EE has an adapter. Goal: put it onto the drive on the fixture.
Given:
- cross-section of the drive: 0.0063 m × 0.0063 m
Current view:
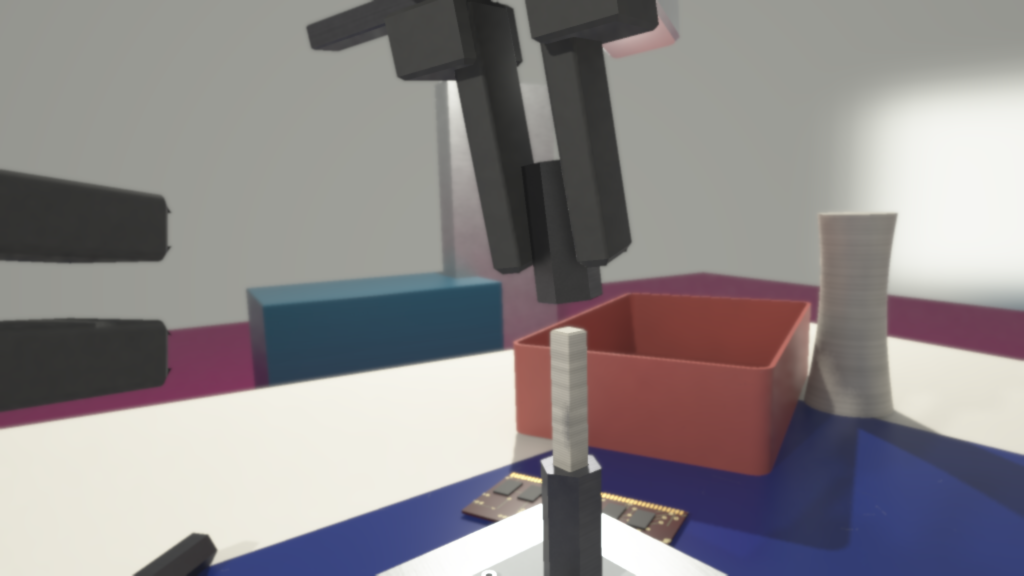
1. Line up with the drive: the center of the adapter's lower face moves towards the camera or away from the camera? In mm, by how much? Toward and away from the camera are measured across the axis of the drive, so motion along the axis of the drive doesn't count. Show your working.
Bottom at (570, 299), drive at (568, 329)
Gap along the axis ≈ 7.7 mm
Pushed straight on, it lands at (570, 331)
Its miss has a component of 1.4 px towards the camera
Scale that way ≈ 0.89 px/mm
Offset = 1.4 / 0.89 = 1.6 mm
Final answer: Away, 1.6 mm
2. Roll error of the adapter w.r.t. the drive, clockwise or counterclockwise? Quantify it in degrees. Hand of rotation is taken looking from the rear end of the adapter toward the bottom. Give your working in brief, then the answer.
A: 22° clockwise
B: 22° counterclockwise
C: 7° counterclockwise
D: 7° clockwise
Across its bottom, its midline runs from (544, 300) to (597, 297)
Matched to the drive, that would run from (551, 298) to (590, 299)
So it's rolled about 22° counterclockwise
Final answer: B
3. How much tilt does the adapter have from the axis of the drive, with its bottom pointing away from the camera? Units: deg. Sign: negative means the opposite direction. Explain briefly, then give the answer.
If it were straight, the adapter would be seen about 81° from end-on
It's seen about 83° from end-on
Its rear end leans 83 - 81 = 2° away from the camera, so its bottom points towards the camera
Final answer: -2
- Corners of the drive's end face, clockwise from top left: (552, 330), (568, 326), (584, 329), (568, 333)
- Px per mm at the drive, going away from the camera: 0.9
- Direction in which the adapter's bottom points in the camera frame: [0.12, 0.99, 0.11]
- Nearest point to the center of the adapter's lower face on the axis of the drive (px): (567, 298)
